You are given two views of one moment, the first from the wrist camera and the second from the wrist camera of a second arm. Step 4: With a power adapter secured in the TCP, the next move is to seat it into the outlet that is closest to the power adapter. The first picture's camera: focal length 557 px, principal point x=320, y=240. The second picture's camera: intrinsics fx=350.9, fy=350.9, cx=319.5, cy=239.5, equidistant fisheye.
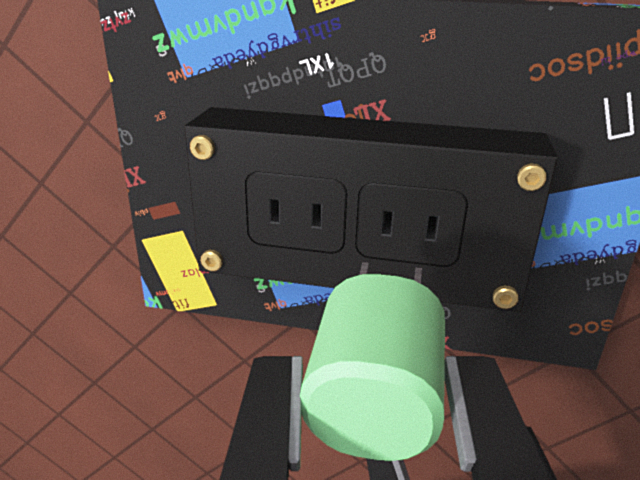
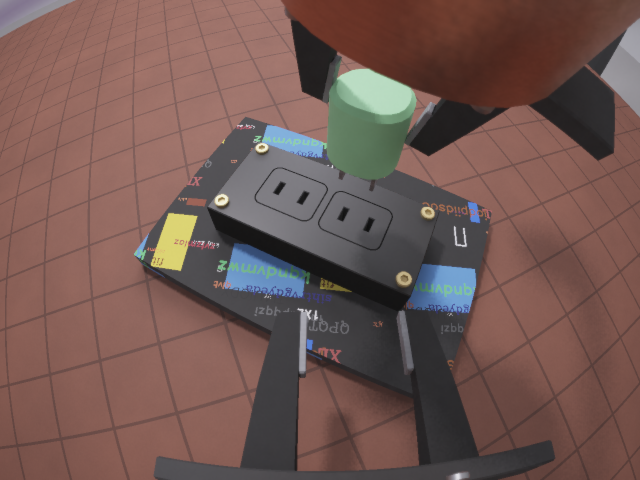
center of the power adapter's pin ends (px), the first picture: x=391, y=275
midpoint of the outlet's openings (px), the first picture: x=409, y=225
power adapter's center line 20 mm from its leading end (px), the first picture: x=383, y=328
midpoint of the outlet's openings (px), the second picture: x=356, y=219
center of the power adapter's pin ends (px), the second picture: x=358, y=179
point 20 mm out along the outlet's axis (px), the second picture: x=362, y=192
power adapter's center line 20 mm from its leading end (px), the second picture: x=364, y=146
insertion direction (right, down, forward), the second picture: [-0.04, 0.49, 0.87]
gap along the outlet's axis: 27.0 mm
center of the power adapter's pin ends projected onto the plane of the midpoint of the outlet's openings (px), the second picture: x=350, y=217
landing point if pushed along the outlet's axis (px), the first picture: x=399, y=225
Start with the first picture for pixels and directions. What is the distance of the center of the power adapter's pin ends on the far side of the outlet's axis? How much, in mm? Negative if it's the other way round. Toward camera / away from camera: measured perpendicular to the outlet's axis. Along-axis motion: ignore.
+0.3
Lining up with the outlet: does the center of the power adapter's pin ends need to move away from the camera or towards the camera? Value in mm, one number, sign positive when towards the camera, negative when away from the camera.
+0.3
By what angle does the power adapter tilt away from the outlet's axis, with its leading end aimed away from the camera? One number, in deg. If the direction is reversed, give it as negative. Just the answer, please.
-2.9
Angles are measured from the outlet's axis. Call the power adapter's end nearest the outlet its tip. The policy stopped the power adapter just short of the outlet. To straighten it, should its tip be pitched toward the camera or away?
Its tip should be pitched away from the camera.
